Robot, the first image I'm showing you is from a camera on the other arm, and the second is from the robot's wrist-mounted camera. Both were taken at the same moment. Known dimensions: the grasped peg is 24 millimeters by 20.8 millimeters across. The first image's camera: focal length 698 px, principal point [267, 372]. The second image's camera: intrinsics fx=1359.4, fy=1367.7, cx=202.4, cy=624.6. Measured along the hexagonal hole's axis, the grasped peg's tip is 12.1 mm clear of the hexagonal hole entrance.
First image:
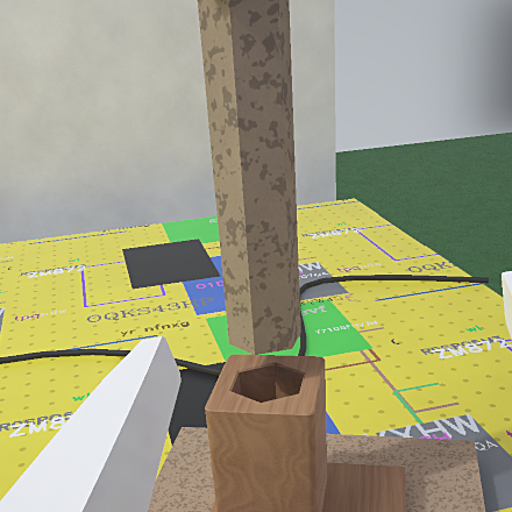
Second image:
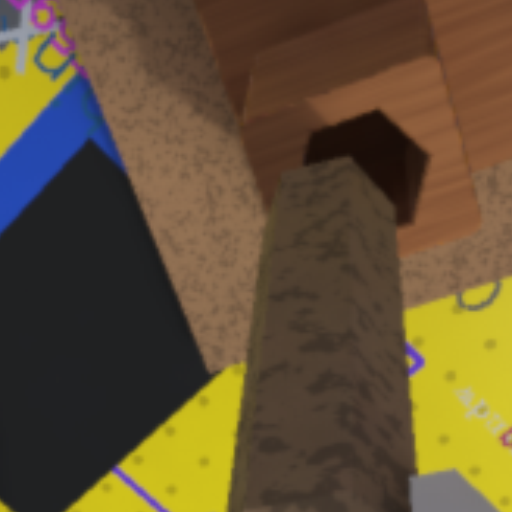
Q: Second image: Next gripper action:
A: Twist the grasped peg 6° counterclockwise, as seen from its rear end. Move the grasped peg 6.2 mm right and 3.4 mm toward the camera. Then push it straight in.
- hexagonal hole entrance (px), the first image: [268, 381]
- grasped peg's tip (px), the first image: [265, 338]
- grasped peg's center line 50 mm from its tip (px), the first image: [255, 182]
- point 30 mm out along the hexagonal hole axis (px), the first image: [262, 294]
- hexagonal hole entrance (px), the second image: [362, 178]
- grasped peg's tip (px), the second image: [327, 221]
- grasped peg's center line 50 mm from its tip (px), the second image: [324, 340]
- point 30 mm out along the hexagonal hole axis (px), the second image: [364, 238]
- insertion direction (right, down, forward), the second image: [0.08, -0.59, 0.80]
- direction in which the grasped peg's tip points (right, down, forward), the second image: [0.08, -0.59, 0.80]
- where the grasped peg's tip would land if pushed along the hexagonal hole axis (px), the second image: [328, 198]
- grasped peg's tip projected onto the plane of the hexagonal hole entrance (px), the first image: [267, 370]
